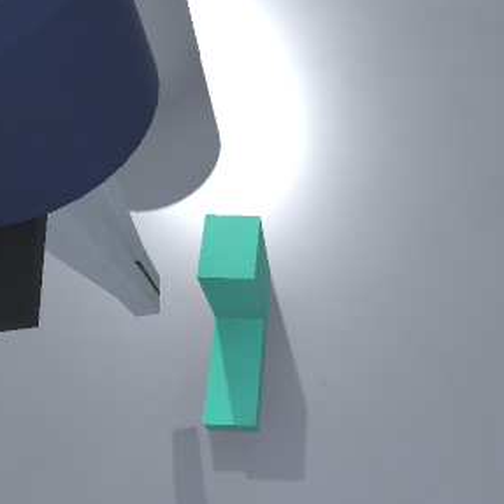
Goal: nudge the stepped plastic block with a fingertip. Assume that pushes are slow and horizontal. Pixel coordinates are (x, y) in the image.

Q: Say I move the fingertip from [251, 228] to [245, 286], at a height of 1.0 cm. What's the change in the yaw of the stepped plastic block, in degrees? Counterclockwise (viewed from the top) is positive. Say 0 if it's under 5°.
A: 0
